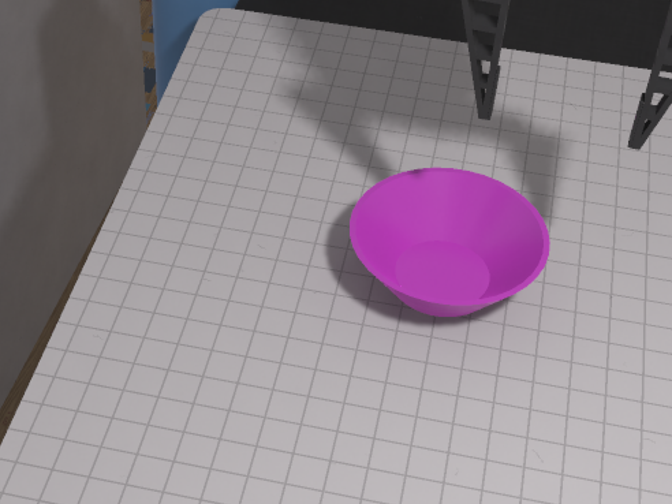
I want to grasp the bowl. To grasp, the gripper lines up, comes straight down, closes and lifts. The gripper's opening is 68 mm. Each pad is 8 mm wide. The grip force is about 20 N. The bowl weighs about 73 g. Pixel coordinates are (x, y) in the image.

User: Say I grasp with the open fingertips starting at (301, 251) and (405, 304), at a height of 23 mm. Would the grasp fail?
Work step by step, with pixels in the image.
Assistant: Way in: a finger hits the bowl at (407, 289).
Answer: Yes.
